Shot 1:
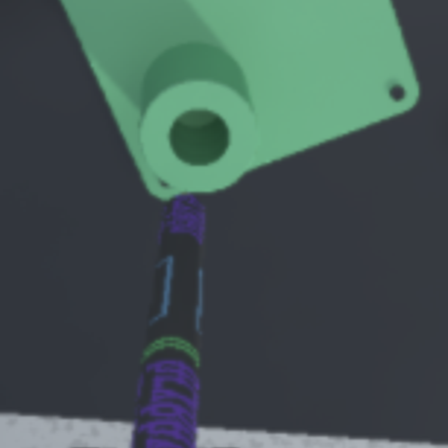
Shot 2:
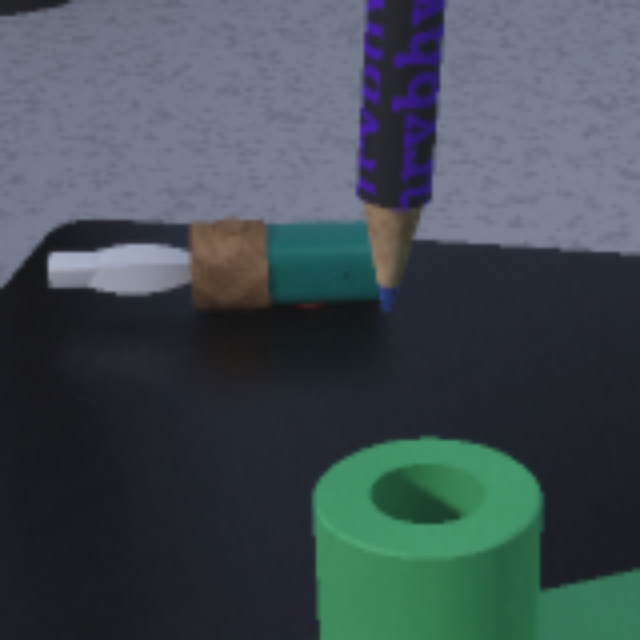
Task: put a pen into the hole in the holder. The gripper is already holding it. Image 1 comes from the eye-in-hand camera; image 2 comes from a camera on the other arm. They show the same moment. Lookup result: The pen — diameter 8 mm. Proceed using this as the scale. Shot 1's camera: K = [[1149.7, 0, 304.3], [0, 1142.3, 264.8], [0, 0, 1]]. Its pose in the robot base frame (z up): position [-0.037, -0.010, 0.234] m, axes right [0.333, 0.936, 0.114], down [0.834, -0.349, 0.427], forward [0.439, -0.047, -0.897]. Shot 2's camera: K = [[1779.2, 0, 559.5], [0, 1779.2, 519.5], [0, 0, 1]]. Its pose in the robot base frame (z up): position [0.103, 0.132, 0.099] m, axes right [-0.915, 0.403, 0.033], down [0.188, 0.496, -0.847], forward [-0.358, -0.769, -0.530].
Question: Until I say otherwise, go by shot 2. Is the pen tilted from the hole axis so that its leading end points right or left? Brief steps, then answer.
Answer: Leading end at (386, 311)
30 mm back along its center line: (403, 39)
If it were straight, that would be at (381, 42)
The difference has a component of 22.5 px right
At about 9.85 px/mm, that's 22.5 / 9.85 = 2.3 mm
Its tail end leans asin(2.3 / 30) = 4° that way, so its leading end points left
Answer: left

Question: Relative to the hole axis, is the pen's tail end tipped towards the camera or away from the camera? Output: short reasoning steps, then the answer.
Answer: If it were straight, the pen would be seen about 65° from end-on
It's seen about 67° from end-on
Its tail end leans 67 - 65 = 2° away from the camera, so its leading end points towards the camera
Answer: away

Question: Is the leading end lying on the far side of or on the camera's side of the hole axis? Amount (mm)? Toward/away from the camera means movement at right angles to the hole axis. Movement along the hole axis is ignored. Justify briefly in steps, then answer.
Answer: Shot 2: leading end at (386, 311), hole at (428, 493)
Shot 1: leading end at (185, 192), hole at (199, 137)
Let g be the gap along the axis, d the offset away from shot 2's camera, and s the offset to the right in shot 2
s ≈ -4.4 mm
In shot 2 it looks 20.2 mm out along the axis: 0.86 g + 0.52 d + 0.01 s = 20.2
In shot 1 it looks -4.0 mm across the axis (right is positive): -1.0 d + 0.05 s = -4.0
Solving: g = 21.3 mm, d = 3.8 mm
Answer: far side, 3.8 mm

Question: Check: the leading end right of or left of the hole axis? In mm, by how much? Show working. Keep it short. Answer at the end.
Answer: Leading end at (386, 311), hole at (428, 493)
Gap along the axis ≈ 21.3 mm
Pushed straight in, it lands at (390, 476)
Its miss has a component of 37.9 px left
Scale that way ≈ 8.65 px/mm
Offset = 37.9 / 8.65 = 4.4 mm
Answer: left, 4.4 mm
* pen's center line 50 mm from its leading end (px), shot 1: (177, 283)
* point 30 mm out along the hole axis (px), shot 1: (204, 187)
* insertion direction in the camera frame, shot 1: [-0.11, -0.43, 0.90]
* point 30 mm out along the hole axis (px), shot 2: (426, 251)
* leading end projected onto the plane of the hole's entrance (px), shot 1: (183, 157)

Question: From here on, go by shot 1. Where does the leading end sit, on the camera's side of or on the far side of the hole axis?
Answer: far side
